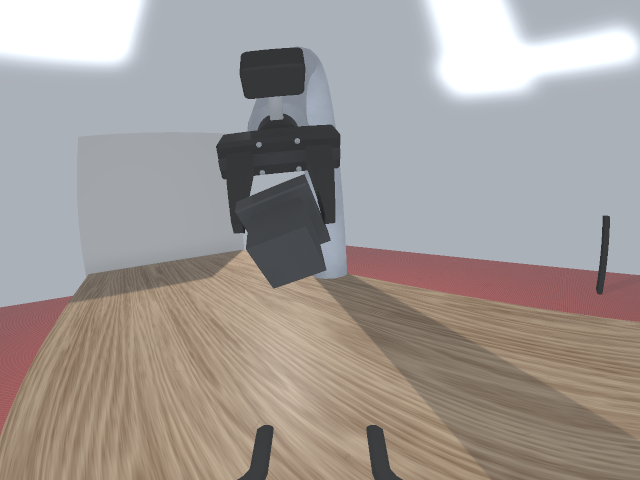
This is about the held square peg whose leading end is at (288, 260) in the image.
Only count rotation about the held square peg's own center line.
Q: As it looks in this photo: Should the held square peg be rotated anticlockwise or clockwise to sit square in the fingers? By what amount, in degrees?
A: clockwise, 18°
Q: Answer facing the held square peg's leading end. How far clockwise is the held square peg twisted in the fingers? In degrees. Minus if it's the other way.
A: -18
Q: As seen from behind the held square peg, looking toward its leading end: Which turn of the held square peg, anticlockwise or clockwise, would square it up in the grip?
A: anticlockwise
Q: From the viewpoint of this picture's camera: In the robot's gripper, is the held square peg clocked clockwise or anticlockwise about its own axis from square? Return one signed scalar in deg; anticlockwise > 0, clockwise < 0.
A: 18
